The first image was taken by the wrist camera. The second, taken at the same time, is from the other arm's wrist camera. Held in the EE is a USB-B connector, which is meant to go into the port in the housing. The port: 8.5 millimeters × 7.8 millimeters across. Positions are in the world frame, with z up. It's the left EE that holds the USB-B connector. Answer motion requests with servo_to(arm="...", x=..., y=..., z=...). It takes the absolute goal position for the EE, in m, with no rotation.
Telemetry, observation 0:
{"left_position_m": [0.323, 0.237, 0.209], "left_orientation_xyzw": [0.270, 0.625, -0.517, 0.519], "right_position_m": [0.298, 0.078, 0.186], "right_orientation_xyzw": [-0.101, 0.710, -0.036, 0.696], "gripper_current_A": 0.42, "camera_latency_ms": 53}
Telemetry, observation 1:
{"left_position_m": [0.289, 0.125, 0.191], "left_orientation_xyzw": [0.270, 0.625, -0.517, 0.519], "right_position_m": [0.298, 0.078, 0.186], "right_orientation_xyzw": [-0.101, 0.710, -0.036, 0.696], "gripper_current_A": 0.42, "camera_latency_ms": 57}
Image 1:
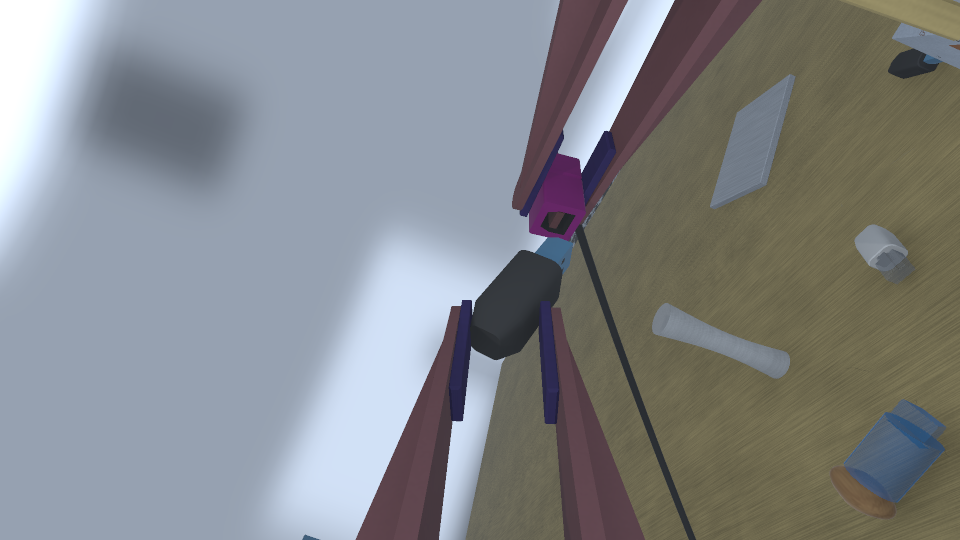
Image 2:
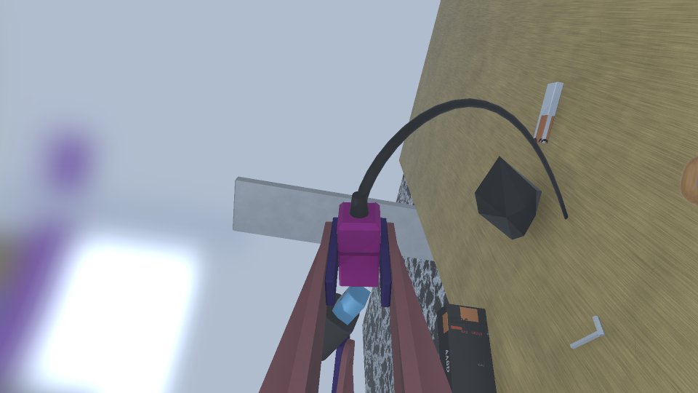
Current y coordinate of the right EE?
0.078 m
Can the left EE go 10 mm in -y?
servo_to(arm="left", x=0.289, y=0.115, z=0.191)
